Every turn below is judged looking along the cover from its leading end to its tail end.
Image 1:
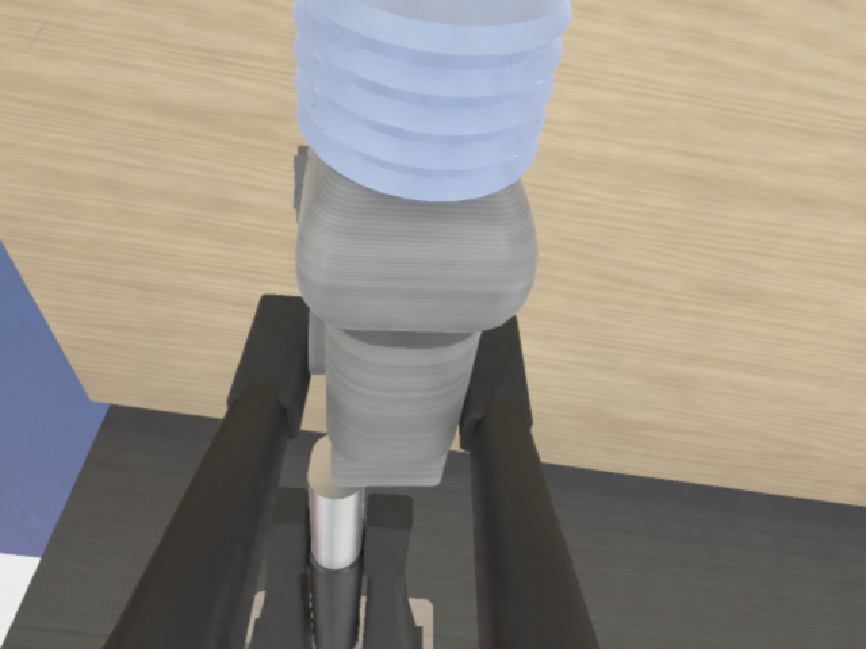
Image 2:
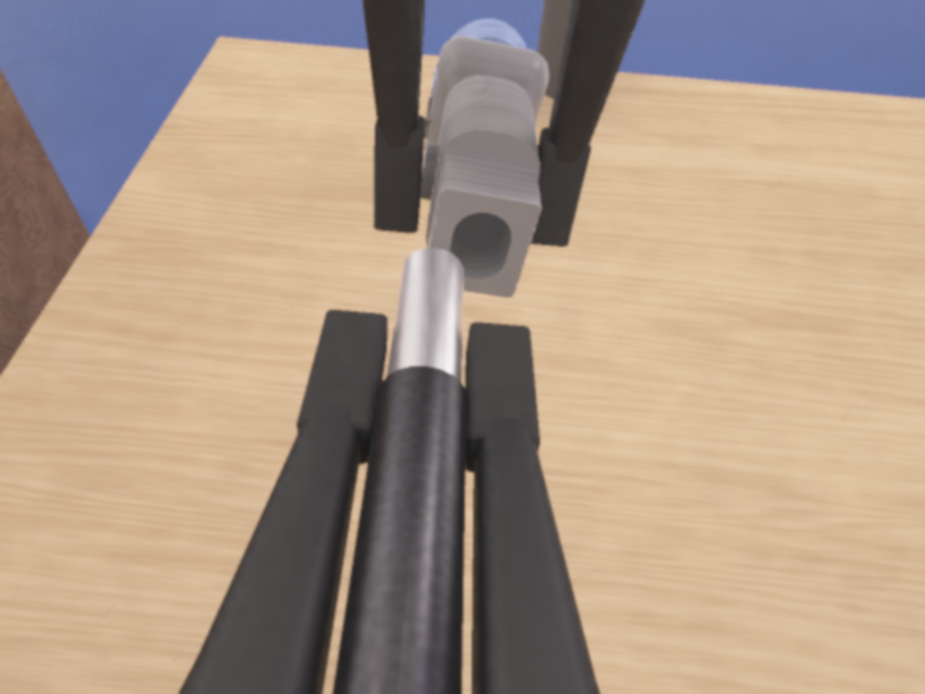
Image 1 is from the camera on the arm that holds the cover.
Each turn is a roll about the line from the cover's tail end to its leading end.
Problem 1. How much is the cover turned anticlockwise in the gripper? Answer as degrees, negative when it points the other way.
-5

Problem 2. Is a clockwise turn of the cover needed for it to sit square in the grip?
no
